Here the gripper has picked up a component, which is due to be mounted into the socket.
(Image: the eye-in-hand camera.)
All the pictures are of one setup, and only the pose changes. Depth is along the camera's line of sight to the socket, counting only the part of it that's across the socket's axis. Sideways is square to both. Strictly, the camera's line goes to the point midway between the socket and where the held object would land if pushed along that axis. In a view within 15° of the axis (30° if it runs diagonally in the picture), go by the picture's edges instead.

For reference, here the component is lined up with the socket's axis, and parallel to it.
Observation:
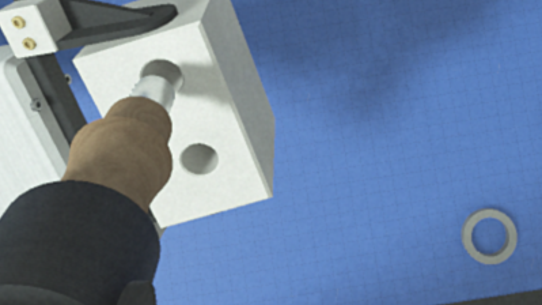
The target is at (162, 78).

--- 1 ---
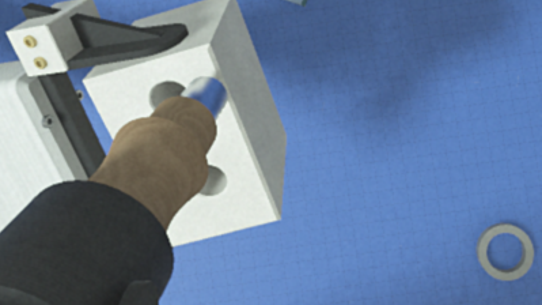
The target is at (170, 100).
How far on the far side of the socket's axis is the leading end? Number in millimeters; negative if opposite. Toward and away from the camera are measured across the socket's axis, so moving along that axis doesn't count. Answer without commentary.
-12.0
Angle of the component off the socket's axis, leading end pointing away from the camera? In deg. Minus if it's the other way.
-4
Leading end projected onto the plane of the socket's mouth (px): (212, 82)
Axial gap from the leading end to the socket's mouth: 8.5 mm

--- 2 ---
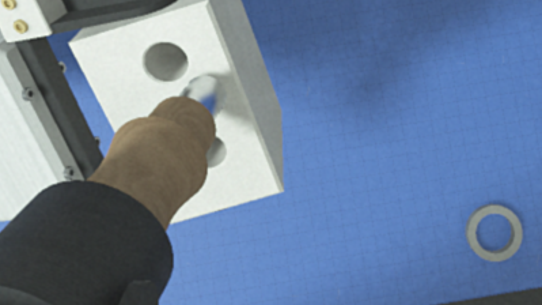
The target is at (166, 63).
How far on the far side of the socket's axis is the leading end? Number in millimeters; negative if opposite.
+4.7
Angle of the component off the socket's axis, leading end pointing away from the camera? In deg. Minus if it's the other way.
-5
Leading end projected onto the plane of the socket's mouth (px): (207, 90)
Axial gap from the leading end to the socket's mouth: 2.1 mm

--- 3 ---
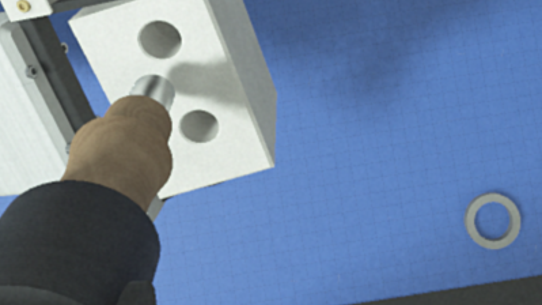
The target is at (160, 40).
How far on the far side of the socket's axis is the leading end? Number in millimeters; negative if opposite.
+11.7
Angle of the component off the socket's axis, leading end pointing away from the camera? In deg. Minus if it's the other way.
0
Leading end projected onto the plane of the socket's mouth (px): (161, 77)
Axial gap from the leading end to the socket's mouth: 11.0 mm

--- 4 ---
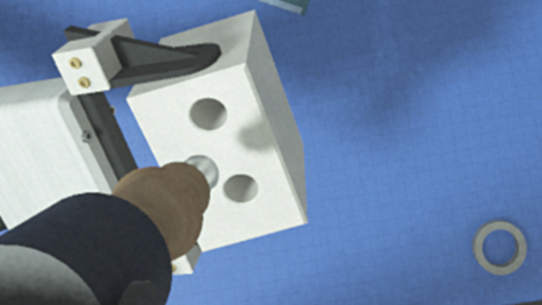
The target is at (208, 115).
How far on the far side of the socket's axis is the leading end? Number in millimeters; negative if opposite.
+8.3
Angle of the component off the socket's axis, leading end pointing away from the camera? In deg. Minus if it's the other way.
+16
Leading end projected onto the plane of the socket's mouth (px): (209, 135)
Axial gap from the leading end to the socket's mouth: 23.5 mm

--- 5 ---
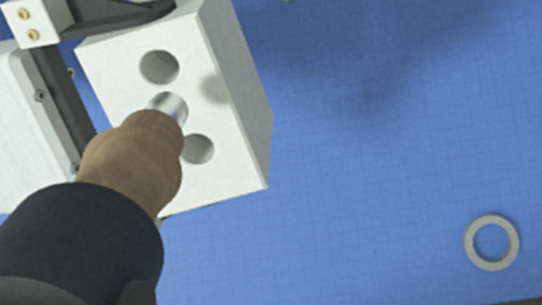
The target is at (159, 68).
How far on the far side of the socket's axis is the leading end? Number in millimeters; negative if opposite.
+2.6
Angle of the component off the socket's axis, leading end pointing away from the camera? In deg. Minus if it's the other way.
+1
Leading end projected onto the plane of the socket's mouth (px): (179, 85)
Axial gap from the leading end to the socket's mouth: 18.2 mm

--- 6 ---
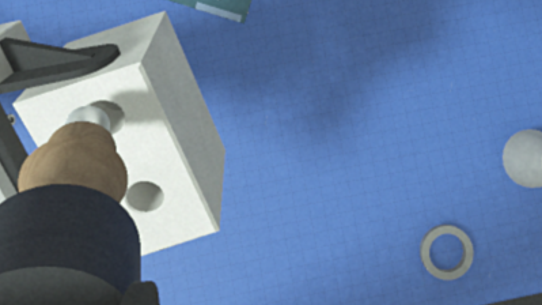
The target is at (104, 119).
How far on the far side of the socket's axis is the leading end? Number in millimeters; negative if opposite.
-3.1
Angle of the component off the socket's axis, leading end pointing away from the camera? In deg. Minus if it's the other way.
+9
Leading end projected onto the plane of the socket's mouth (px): (97, 107)
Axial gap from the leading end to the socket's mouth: 12.3 mm

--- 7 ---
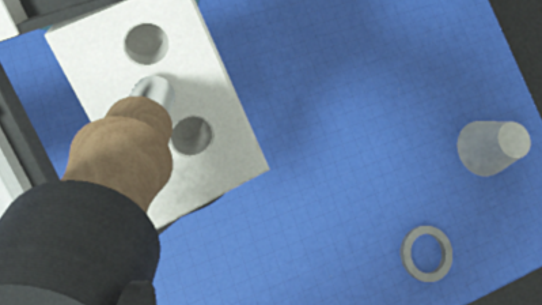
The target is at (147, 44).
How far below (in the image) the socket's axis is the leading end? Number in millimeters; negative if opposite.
+15.2
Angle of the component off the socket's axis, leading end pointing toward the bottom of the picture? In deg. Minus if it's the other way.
-13
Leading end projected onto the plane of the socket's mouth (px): (153, 91)
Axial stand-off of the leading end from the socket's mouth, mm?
Can't tell exactly from nearly end-on: about 0 to 15 mm. A look from the side would settle it.
